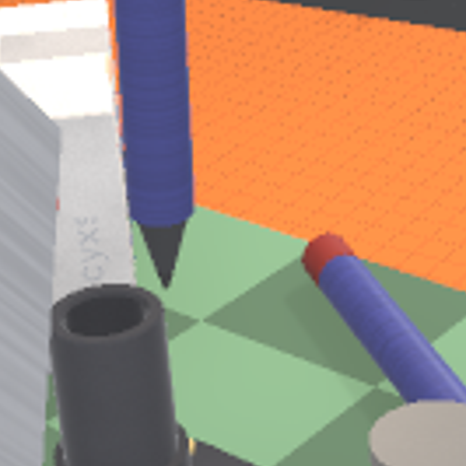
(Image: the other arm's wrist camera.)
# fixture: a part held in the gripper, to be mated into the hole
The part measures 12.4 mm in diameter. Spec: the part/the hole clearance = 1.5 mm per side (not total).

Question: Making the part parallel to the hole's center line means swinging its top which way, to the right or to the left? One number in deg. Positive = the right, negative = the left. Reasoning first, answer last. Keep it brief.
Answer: Bottom at (166, 286)
50 mm back along its center line: (152, 46)
If it were straight, that would be at (139, 39)
The difference has a component of 11.5 px to the right
At about 5.66 px/mm, that's 11.5 / 5.66 = 2.0 mm
Its top leans asin(2.0 / 50) = 2° that way, so its bottom points to the left
So: -2
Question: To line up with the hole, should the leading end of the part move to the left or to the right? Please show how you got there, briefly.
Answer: Bottom at (166, 286), hole at (104, 312)
Gap along the axis ≈ 3.5 mm
Pushed straight in, it lands at (167, 303)
Its miss has a component of 64.3 px to the right
Scale that way ≈ 5.32 px/mm
Offset = 64.3 / 5.32 = 12.1 mm
So: left
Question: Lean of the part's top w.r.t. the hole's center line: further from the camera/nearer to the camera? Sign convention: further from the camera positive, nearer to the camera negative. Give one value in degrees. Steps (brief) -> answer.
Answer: Bottom at (166, 286)
50 mm back along its center line: (152, 46)
If it were straight, that would be at (139, 39)
The difference has a component of 7.8 px nearer to the camera
At about 2.03 px/mm, that's 7.8 / 2.03 = 3.8 mm
Its top leans asin(3.8 / 50) = 4° that way, so its bottom points further from the camera
So: -4
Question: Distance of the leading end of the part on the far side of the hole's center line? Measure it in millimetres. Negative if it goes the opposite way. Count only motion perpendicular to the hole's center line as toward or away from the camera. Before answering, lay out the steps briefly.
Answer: Bottom at (166, 286), hole at (104, 312)
Gap along the axis ≈ 3.5 mm
Pushed straight in, it lands at (167, 303)
Its miss has a component of 1.2 px further from the camera
Scale that way ≈ 2.65 px/mm
Offset = 1.2 / 2.65 = 0.5 mm
So: 0.5
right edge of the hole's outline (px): (145, 307)
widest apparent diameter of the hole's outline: 82 px
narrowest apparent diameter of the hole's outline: 41 px
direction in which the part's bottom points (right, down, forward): [0.04, 0.91, 0.42]
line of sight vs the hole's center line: 60°
